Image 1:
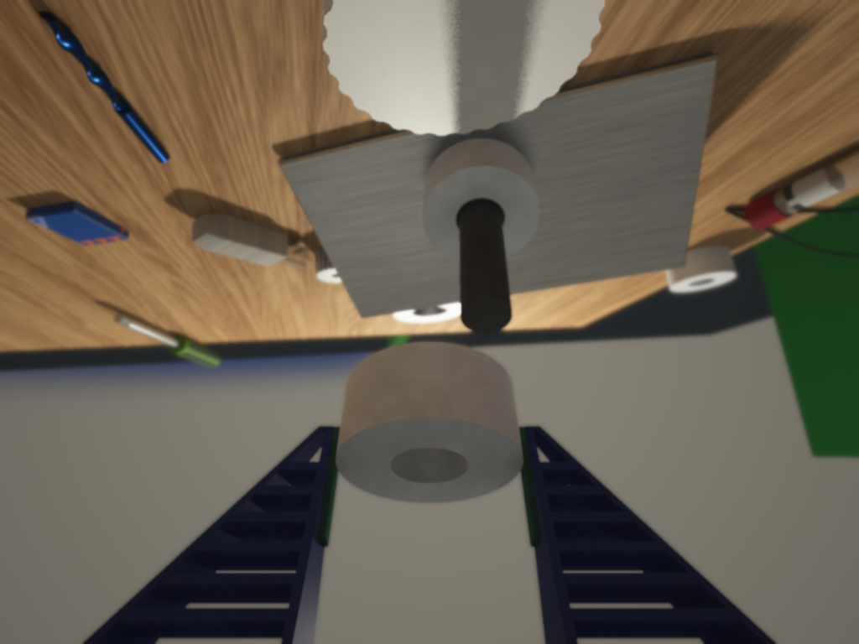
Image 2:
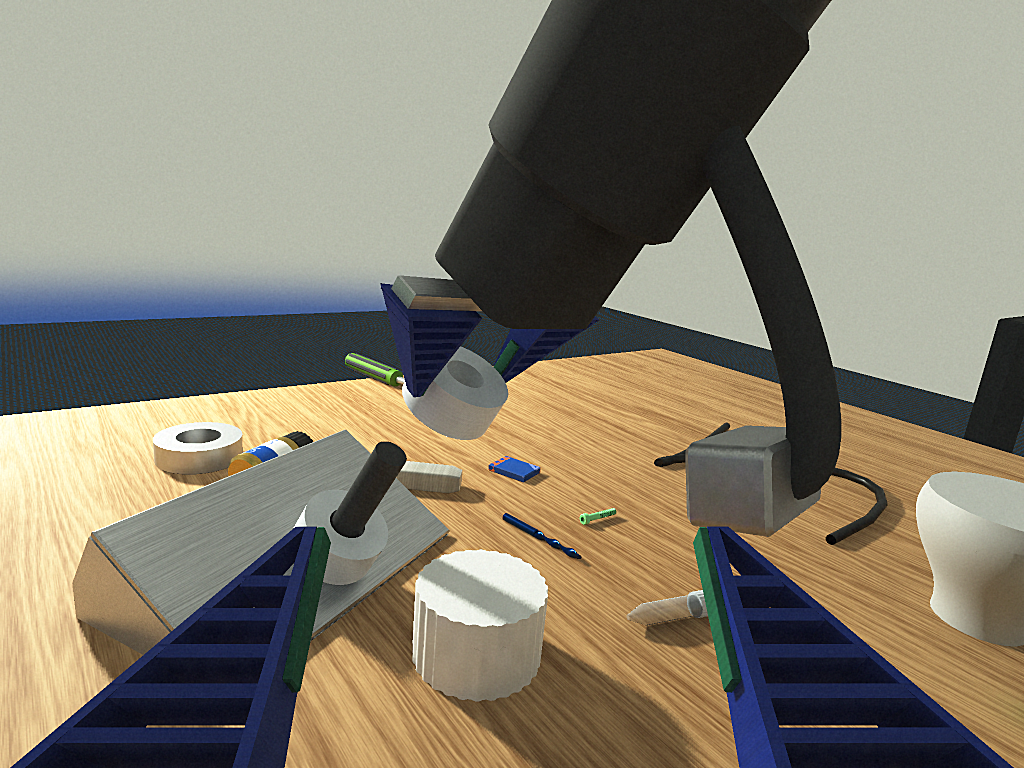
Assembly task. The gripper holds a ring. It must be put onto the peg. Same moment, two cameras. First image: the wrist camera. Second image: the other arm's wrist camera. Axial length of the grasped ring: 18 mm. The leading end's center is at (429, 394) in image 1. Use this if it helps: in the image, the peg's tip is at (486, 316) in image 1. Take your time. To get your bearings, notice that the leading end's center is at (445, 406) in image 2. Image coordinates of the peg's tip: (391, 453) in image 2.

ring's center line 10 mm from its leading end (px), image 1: (429, 432)
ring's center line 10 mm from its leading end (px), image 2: (456, 388)
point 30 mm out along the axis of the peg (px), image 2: (424, 400)
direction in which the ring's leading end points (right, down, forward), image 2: [-0.49, 0.74, 0.47]
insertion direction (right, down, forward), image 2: [-0.51, 0.74, 0.44]
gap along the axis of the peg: 26 mm
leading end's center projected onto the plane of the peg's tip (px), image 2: (417, 450)
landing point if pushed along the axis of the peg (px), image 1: (433, 314)
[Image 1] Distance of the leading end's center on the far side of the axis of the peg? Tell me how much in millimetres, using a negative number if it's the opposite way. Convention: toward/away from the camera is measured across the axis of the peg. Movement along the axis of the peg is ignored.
-1
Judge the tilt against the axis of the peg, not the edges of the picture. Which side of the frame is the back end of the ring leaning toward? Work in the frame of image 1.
Right
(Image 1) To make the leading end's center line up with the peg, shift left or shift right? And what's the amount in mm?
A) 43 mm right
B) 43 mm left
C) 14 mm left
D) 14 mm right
D
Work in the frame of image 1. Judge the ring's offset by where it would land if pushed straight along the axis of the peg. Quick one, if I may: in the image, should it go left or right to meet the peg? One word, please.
right
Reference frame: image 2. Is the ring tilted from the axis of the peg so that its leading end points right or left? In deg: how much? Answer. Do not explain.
1° right
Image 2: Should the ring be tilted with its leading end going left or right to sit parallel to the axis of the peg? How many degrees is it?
1° left
